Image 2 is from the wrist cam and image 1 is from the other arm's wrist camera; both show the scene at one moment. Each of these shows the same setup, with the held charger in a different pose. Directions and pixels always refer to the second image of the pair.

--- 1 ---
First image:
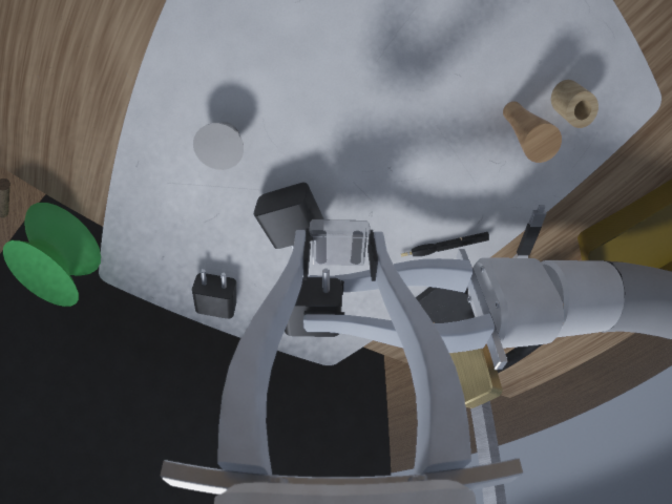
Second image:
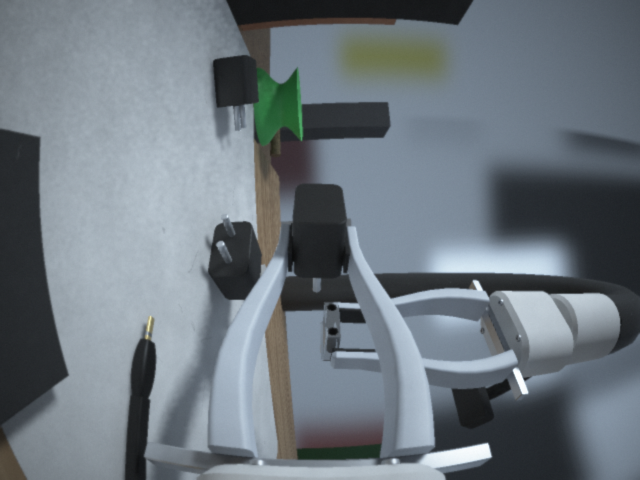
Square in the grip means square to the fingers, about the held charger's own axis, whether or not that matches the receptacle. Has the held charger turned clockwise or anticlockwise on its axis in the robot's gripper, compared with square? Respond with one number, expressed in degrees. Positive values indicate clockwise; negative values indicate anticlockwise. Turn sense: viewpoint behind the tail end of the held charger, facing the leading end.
-0.1

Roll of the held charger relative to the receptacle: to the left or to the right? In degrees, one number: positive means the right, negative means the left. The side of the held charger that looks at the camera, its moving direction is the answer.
0.1

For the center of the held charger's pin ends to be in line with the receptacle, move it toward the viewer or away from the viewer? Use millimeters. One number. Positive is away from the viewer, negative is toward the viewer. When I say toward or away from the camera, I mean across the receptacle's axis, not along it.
-15

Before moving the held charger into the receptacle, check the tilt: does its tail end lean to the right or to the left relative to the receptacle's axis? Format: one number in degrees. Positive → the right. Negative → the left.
-0.7

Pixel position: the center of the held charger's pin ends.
(316, 278)

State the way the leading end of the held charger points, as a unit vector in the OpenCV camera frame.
[-0.04, 0.80, 0.60]

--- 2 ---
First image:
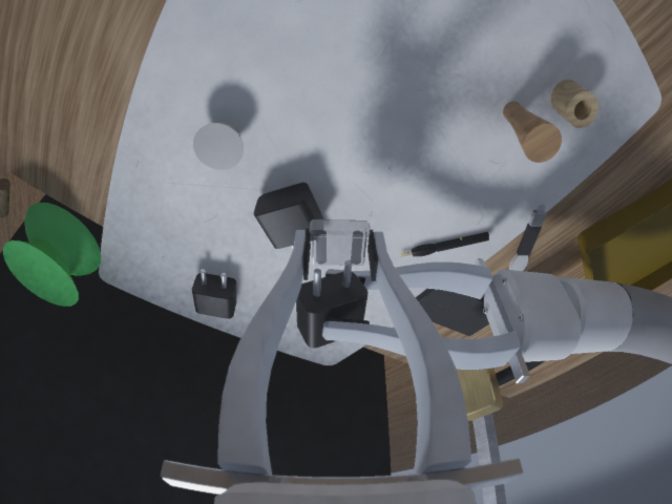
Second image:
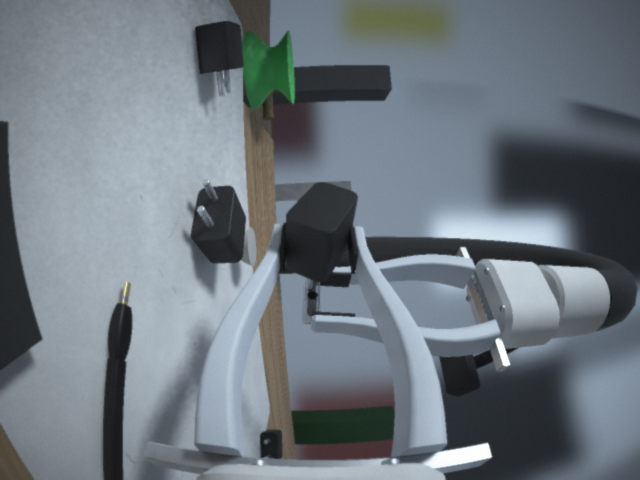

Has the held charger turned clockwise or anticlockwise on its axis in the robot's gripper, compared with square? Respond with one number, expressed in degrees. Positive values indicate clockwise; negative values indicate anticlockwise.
25.5

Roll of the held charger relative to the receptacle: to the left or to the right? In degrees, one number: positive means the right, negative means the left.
-25.5

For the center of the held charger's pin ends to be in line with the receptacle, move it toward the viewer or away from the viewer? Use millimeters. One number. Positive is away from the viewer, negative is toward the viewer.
-3

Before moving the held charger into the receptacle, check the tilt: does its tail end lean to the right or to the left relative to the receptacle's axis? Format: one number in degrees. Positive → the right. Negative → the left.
2.0

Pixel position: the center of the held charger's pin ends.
(315, 276)

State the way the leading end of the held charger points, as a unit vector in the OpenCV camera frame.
[-0.09, 0.74, 0.66]

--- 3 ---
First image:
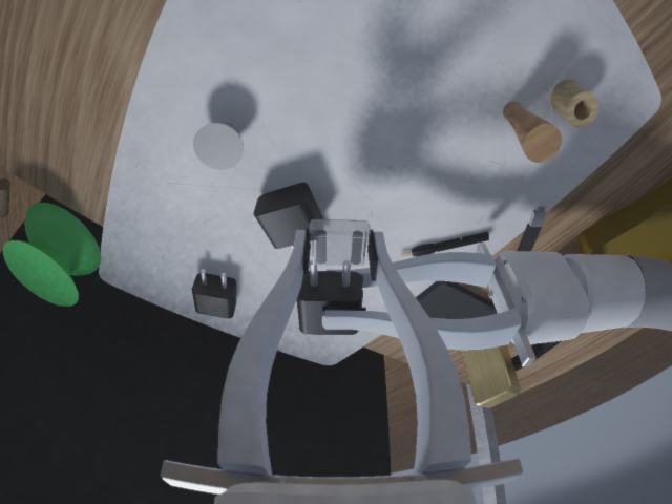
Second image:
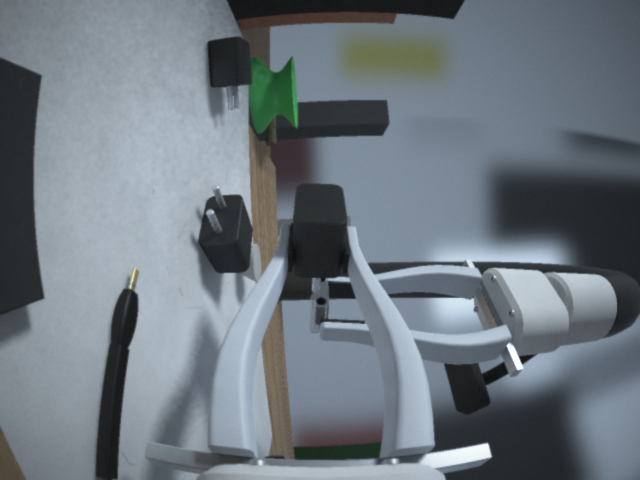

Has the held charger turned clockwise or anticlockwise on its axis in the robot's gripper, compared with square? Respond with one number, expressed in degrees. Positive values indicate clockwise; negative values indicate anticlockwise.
0.0

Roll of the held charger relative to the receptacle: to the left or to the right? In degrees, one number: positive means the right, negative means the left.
0.0

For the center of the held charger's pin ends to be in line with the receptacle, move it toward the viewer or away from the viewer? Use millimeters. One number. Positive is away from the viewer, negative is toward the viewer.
-4

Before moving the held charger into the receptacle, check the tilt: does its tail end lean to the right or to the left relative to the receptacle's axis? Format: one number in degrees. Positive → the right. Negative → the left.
0.0

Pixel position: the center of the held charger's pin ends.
(315, 278)

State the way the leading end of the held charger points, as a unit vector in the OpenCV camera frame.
[-0.05, 0.80, 0.60]

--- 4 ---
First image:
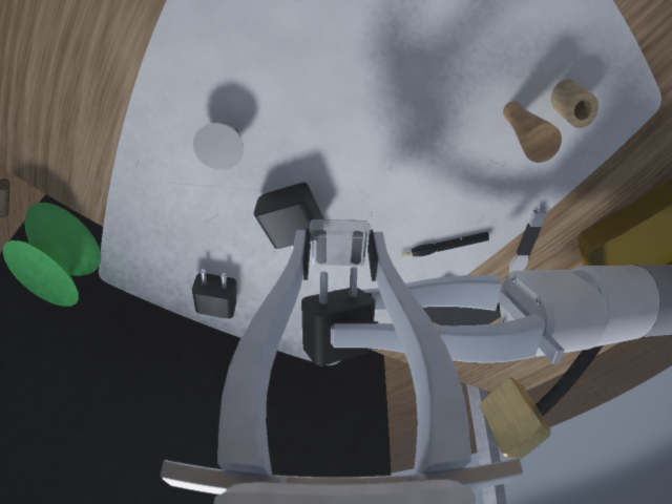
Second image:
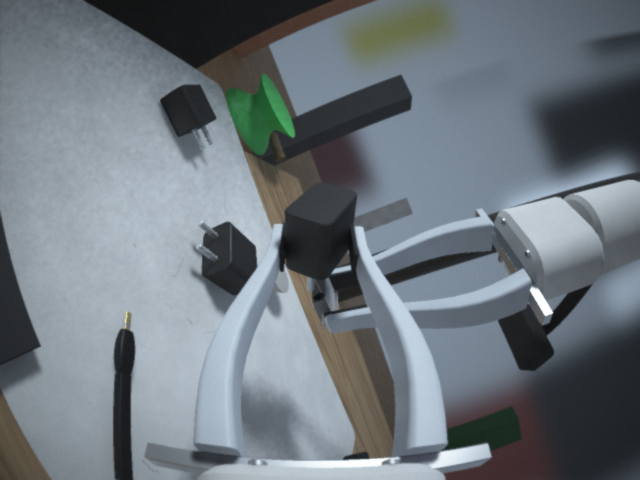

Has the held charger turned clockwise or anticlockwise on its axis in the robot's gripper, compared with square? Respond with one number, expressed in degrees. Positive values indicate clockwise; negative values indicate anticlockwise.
27.1

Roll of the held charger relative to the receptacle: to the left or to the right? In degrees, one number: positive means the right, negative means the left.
-27.1

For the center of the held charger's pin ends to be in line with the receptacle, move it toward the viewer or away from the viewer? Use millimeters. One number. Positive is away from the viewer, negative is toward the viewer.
1

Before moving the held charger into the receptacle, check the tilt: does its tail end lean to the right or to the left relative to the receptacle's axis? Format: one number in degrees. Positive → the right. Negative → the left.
20.7

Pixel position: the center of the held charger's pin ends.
(318, 279)

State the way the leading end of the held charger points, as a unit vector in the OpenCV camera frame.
[-0.05, 0.81, 0.59]

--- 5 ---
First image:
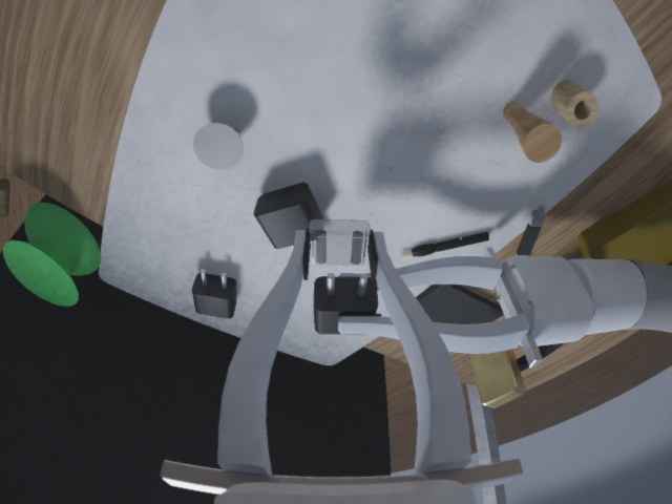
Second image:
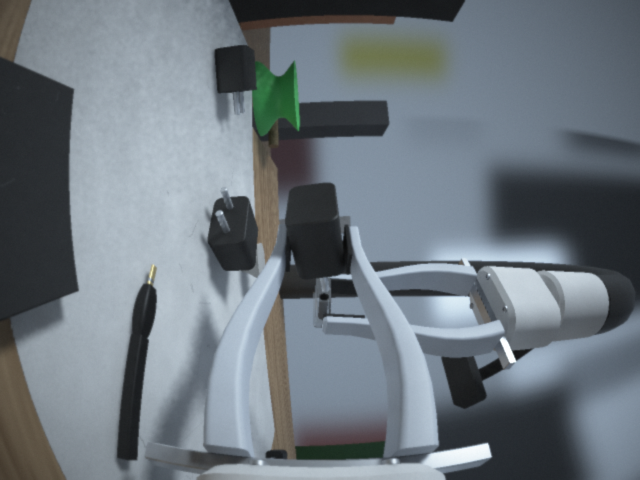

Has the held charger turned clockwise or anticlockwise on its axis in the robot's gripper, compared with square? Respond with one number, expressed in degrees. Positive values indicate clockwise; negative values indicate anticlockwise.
0.0

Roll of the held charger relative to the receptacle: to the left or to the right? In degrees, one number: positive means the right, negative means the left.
0.0

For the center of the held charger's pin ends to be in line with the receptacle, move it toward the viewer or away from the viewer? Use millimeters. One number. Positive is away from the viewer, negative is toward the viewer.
6

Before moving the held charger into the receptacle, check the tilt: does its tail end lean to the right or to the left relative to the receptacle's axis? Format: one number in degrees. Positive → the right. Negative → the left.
-10.8

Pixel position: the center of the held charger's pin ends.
(325, 278)

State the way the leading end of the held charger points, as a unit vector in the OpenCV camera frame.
[0.14, 0.80, 0.58]

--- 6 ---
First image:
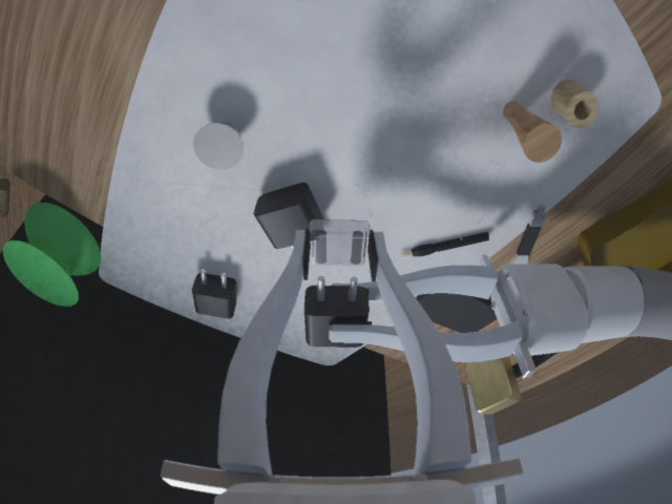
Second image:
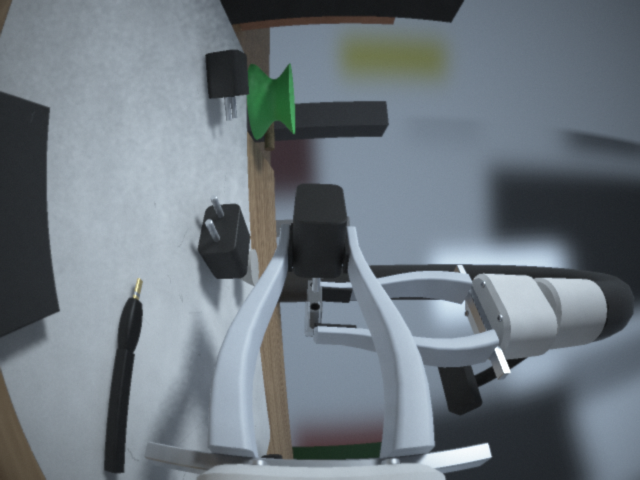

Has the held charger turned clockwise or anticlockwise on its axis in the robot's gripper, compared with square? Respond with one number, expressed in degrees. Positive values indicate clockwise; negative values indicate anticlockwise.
0.0

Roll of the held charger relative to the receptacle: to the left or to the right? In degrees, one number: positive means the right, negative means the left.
0.0

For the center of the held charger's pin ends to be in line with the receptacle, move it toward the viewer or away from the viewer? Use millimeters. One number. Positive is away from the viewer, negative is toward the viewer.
0

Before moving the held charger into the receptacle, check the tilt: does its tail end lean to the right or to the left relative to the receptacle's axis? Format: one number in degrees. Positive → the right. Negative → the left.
0.0

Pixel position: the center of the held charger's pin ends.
(315, 279)

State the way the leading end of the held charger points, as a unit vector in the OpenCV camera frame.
[-0.05, 0.81, 0.59]
